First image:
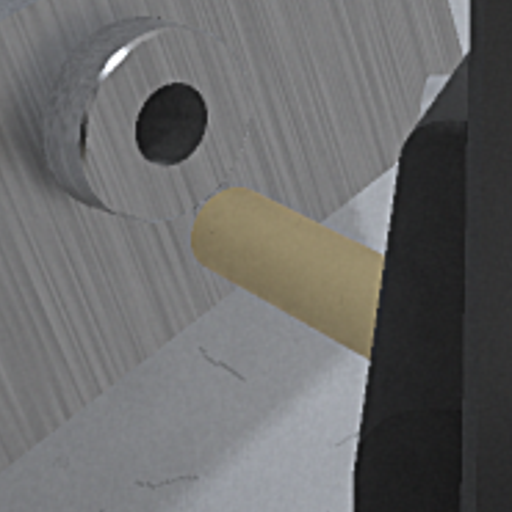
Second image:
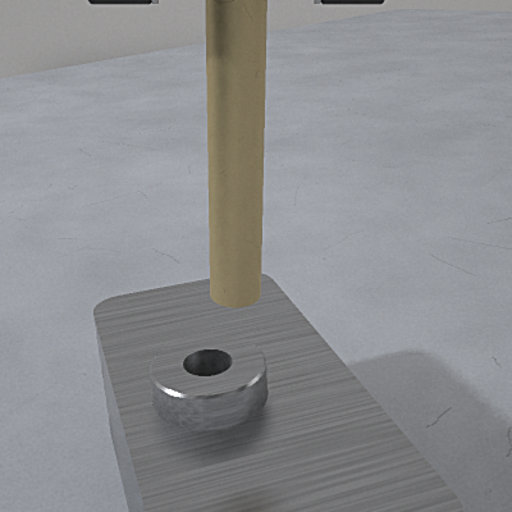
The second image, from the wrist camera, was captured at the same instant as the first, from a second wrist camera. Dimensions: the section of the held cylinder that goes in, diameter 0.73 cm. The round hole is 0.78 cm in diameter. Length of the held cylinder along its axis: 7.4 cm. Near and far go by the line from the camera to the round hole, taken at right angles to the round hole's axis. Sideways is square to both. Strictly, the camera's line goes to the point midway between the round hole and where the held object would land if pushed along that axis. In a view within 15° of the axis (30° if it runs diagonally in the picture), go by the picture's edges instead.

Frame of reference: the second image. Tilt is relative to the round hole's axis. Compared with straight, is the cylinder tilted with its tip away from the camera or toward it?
It's tilted with its tip away from the camera.
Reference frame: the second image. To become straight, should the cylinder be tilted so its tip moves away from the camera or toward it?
It should be tilted so its tip moves toward the camera.
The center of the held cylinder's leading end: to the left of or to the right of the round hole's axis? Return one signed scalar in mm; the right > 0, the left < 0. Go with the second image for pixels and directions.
4.9
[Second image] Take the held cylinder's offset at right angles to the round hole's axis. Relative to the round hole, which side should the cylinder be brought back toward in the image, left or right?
Left
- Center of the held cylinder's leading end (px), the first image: (229, 228)
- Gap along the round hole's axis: 14.6 mm
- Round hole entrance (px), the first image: (172, 124)
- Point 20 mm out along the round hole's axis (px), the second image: (197, 245)
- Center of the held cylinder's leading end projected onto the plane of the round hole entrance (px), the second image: (241, 380)
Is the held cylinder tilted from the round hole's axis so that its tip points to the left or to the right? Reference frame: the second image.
Left
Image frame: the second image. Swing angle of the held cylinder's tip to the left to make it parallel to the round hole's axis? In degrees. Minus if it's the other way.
-3
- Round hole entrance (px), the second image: (207, 362)
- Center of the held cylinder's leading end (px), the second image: (235, 293)
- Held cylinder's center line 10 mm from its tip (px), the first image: (299, 265)
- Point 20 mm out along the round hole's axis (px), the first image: (319, 165)
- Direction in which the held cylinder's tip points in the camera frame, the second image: [0.00, 0.89, 0.46]
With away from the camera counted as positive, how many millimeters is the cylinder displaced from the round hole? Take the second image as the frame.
-5.6 mm
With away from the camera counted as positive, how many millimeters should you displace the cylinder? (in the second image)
5.6 mm
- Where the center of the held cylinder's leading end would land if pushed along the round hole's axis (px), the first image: (125, 194)
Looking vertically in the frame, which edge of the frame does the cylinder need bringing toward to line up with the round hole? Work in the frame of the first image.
The top edge
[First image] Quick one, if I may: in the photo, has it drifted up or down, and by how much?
Down, 7.1 mm
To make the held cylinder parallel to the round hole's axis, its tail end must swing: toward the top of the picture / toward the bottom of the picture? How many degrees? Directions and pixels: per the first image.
Up, 6°
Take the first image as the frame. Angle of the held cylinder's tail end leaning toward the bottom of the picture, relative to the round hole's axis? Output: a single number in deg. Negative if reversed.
6
